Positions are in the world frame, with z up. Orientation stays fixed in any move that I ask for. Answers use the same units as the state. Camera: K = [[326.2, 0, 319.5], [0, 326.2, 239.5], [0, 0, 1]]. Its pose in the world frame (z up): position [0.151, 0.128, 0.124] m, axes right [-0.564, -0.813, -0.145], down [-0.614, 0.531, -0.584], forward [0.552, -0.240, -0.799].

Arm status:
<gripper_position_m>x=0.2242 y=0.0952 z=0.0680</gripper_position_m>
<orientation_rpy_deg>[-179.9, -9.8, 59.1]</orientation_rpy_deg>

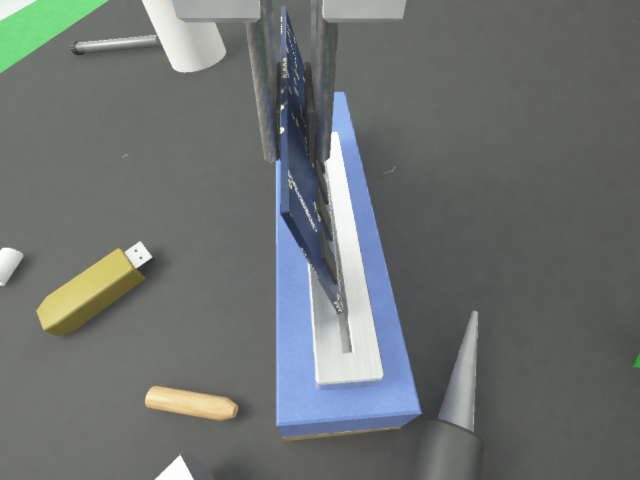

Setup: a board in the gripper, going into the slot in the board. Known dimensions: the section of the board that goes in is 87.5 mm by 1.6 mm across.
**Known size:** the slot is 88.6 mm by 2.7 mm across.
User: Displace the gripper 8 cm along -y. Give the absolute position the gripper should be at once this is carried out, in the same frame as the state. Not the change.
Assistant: x=0.2242 y=0.0152 z=0.0680
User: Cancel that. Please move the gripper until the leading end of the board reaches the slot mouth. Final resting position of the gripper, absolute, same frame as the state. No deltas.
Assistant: x=0.2157 y=0.1003 z=0.0668
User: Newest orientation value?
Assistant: [-179.9, -9.8, 59.1]
